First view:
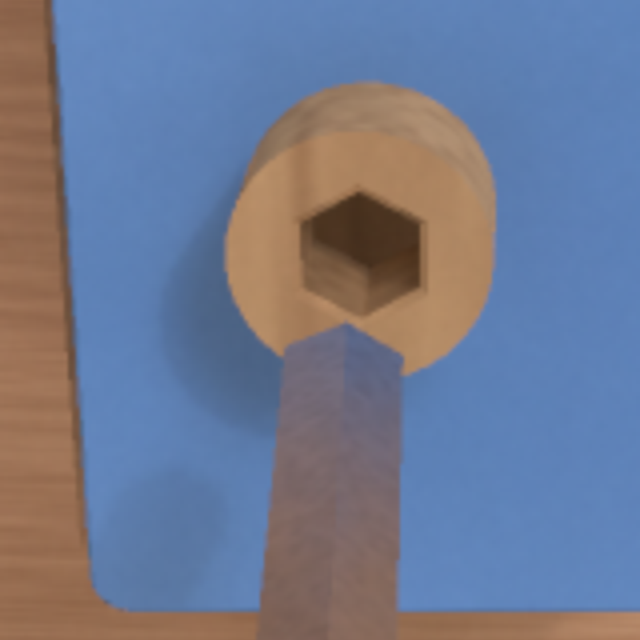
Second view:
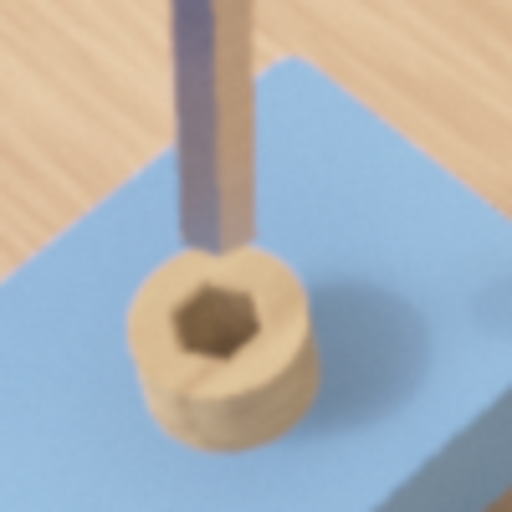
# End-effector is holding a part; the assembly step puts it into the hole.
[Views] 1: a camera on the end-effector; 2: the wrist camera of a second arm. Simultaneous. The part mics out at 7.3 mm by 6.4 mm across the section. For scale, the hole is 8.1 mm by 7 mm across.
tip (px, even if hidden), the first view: (341, 374)
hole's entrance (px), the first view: (359, 258)
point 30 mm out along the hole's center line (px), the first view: (316, 490)
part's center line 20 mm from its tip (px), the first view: (327, 617)
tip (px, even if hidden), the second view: (217, 229)
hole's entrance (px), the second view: (218, 319)
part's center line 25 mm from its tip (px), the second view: (210, 13)
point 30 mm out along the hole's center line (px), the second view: (165, 118)
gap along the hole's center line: 12 mm
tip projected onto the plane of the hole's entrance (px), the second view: (236, 306)
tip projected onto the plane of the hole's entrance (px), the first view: (357, 290)
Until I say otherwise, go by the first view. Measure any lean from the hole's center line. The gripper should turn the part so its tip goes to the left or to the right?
So the tip goes to the right.
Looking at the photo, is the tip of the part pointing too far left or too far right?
It's pointing too far left.
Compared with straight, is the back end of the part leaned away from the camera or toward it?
Away from the camera
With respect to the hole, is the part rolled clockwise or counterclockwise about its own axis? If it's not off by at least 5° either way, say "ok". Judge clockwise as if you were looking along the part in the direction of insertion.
clockwise
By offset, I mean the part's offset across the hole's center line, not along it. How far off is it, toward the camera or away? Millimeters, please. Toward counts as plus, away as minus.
-2 mm
